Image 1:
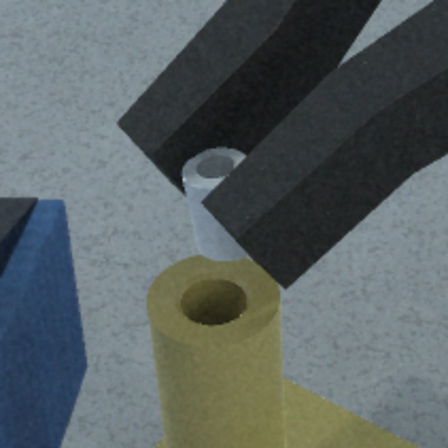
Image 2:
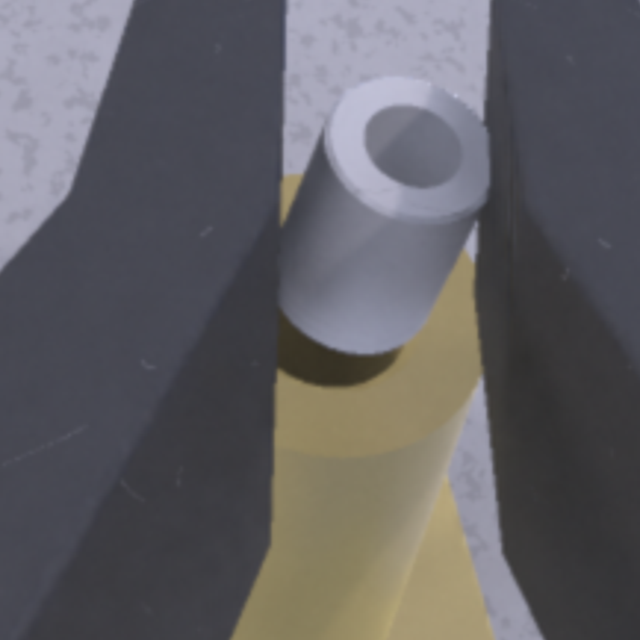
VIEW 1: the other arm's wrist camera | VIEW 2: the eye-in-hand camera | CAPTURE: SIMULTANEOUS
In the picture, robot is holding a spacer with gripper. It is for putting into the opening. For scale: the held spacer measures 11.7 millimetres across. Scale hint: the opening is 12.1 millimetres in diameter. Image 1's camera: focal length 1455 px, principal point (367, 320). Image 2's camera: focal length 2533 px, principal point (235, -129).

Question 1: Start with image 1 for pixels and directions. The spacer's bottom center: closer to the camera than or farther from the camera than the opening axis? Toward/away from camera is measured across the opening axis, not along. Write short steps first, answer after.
Image 1: bottom at (229, 239), opening at (213, 298)
Image 2: bottom at (351, 280), opening at (329, 309)
Let g be the gap along the axis, d the offset away from image 1's camera, and s the offset to the right in image 1
s ≈ 3.7 mm
In image 1 it looks 10.0 mm out along the axis: 0.72 g + 0.7 d - 0.01 s = 10.0
In image 2 it looks 0.9 mm across the axis (right is positive): 0.92 d - 0.39 s = 0.9
Solving: g = 11.5 mm, d = 2.5 mm
=> Farther

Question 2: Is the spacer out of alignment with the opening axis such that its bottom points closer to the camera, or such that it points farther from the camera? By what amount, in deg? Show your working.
Bottom at (229, 239)
10 mm back along its center line: (220, 194)
If it were straight, that would be at (226, 196)
The difference has a component of 2.6 px farther from the camera
At about 3.79 px/mm, that's 2.6 / 3.79 = 0.7 mm
Its top leans asin(0.7 / 10) = 4° that way, so its bottom points closer to the camera
=> Closer, 4 degrees

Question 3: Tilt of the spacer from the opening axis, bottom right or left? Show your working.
Bottom at (229, 239)
10 mm back along its center line: (220, 194)
If it were straight, that would be at (226, 196)
The difference has a component of 5.7 px left
At about 5.86 px/mm, that's 5.7 / 5.86 = 1.0 mm
Its top leans asin(1.0 / 10) = 6° that way, so its bottom points right
=> Right
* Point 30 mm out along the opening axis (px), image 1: (202, 168)
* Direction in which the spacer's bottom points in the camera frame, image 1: [0.09, 0.74, 0.67]
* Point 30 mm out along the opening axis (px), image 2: (392, 70)
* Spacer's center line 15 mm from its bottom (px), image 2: (409, 153)
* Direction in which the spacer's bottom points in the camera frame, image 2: [-0.22, 0.66, 0.72]
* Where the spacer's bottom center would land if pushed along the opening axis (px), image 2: (328, 363)
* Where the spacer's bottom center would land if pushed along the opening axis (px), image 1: (233, 286)
